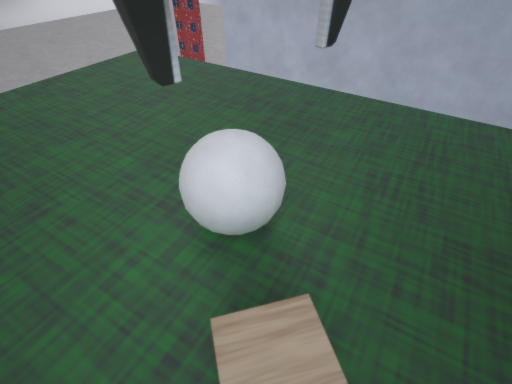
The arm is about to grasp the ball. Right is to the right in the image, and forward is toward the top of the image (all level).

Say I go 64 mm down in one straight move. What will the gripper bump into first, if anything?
Nothing
